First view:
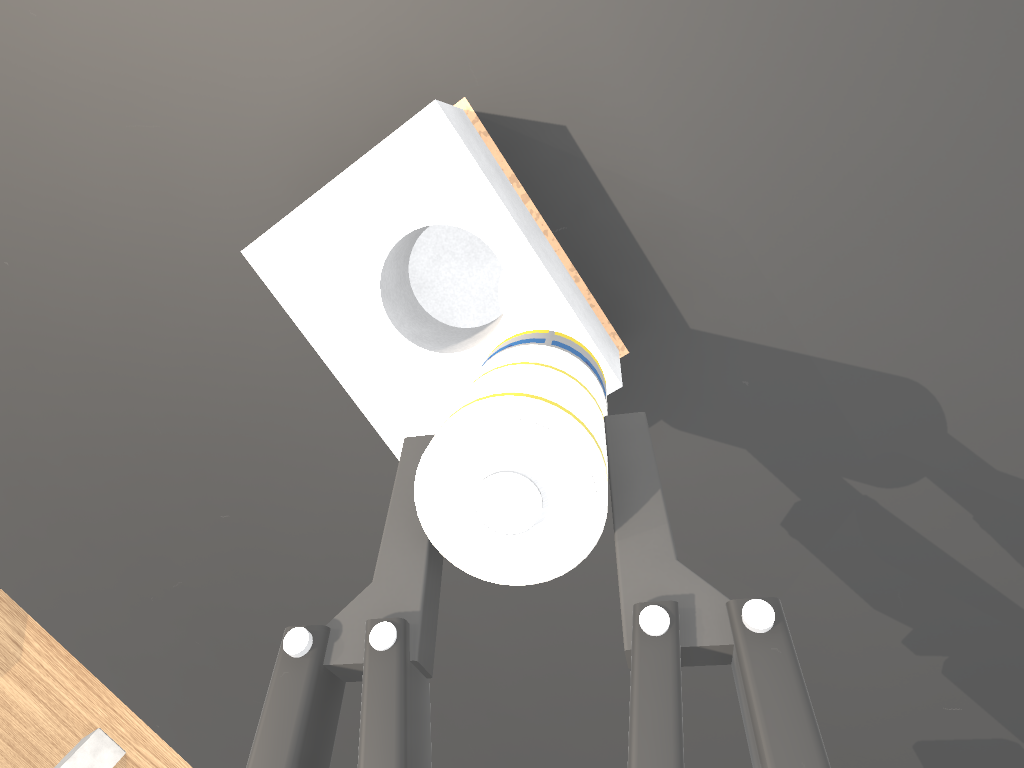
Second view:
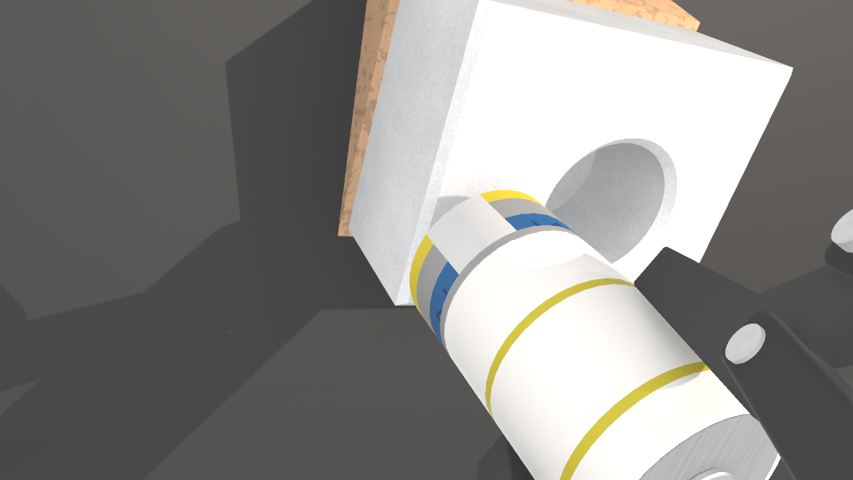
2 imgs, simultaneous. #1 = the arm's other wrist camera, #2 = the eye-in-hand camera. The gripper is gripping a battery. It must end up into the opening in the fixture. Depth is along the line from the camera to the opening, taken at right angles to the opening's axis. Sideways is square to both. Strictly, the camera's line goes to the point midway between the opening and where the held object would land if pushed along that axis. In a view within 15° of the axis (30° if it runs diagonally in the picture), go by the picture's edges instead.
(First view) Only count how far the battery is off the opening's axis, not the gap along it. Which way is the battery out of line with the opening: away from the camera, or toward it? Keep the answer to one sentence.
It is out of line away from the camera.
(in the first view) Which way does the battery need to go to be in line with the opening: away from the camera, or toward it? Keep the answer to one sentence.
It needs to go toward the camera.
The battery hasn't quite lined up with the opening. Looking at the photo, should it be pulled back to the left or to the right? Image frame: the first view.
It should be pulled back to the left.
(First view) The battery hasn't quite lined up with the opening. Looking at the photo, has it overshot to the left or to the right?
It has overshot to the right.
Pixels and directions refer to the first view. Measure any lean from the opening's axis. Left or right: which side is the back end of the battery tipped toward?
Left
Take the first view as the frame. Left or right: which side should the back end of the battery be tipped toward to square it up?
Right
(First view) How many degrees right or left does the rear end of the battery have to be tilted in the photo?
2° right.
